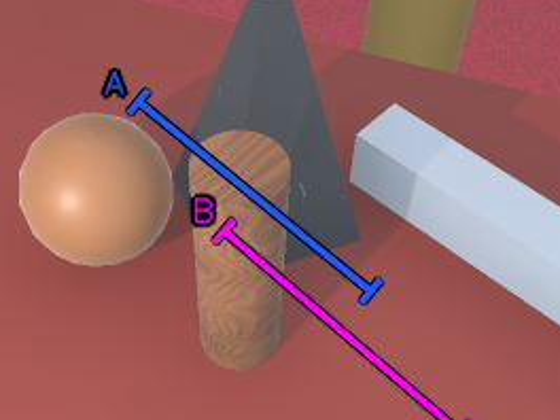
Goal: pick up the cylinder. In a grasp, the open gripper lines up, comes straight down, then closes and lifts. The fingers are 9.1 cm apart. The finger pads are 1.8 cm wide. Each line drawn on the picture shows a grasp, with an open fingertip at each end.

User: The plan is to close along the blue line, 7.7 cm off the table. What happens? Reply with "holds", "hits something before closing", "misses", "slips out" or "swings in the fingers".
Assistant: holds
